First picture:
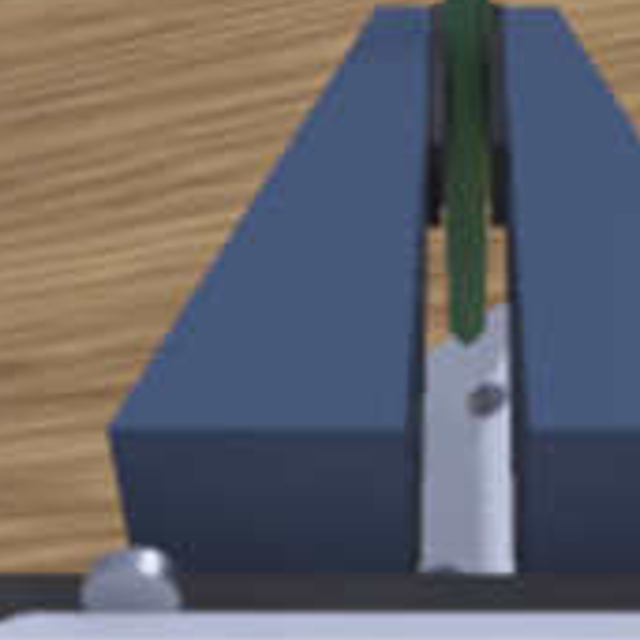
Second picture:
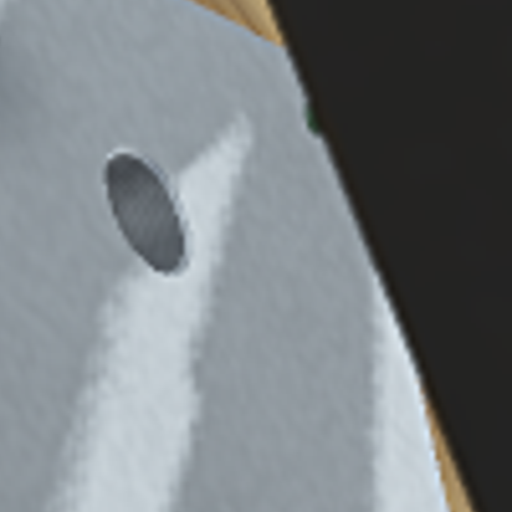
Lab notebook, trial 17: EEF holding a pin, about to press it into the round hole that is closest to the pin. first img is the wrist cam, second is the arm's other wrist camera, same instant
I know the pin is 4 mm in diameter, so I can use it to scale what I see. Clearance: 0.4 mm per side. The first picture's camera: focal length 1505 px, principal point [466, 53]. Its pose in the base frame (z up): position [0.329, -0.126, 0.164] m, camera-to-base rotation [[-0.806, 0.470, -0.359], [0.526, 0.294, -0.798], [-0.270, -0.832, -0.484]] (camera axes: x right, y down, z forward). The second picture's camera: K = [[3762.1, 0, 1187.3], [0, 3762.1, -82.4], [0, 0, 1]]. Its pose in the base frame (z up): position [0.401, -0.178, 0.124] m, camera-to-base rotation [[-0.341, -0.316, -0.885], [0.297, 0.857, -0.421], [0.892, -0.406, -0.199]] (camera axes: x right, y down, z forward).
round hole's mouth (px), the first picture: [484, 399]
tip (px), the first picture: [466, 342]
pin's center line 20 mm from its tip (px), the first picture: [466, 188]
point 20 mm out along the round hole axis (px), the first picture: [430, 250]
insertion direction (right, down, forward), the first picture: [0.27, 0.83, 0.48]
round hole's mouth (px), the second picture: [149, 210]
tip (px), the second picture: [311, 117]
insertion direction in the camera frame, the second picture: [-0.89, 0.41, 0.20]
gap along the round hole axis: 0.007 m
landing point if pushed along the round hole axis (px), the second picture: [155, 190]
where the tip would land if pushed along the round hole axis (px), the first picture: [484, 390]
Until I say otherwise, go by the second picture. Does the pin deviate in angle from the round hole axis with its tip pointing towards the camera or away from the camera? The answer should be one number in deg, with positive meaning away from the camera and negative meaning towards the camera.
-4
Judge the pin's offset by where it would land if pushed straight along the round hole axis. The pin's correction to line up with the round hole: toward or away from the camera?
Toward
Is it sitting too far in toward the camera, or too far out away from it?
Too far out away from it
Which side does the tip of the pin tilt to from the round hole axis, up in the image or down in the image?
up
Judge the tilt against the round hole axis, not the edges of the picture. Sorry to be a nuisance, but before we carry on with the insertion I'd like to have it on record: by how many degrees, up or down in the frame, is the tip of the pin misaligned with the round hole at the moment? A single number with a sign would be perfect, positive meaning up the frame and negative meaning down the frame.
+15°
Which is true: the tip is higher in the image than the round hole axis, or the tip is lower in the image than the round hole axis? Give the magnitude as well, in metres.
0.001 m higher
